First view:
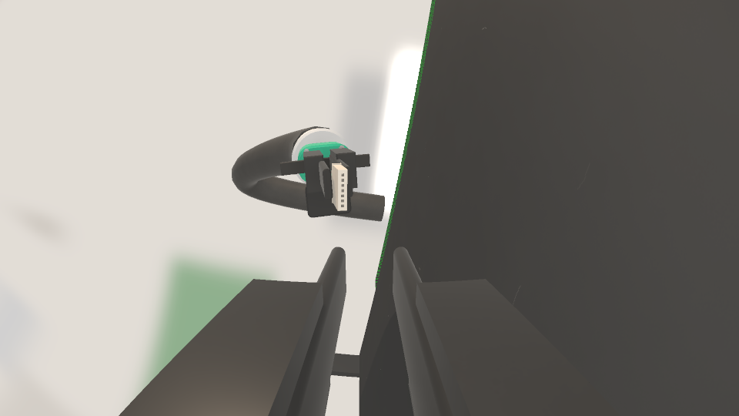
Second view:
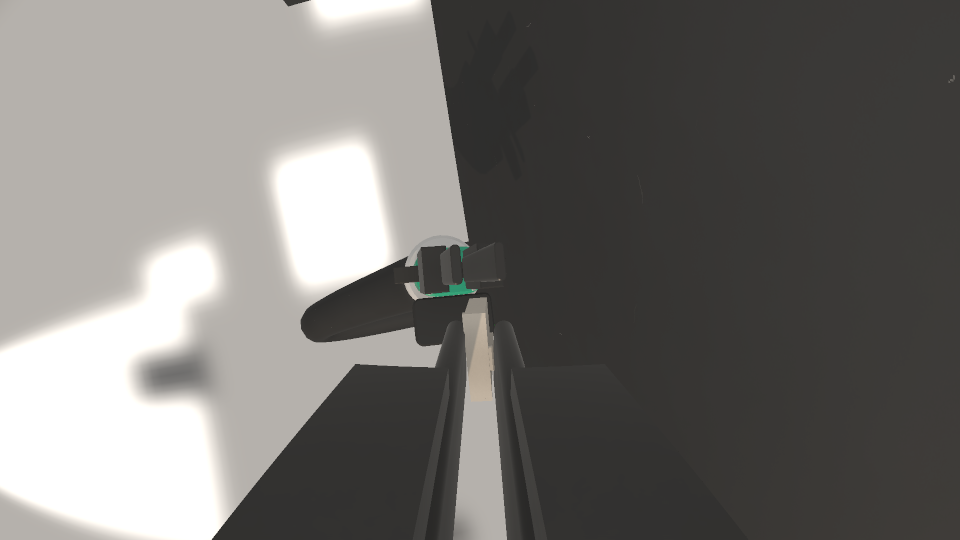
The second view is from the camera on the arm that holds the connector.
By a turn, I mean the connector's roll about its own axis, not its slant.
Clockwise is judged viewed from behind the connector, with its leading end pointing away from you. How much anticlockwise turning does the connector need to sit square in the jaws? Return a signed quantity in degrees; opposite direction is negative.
-5
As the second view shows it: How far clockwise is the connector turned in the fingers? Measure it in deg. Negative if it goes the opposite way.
-5
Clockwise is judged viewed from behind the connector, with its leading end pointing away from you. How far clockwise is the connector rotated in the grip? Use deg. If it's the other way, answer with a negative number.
-5
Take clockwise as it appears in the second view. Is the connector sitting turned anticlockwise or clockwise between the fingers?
anticlockwise
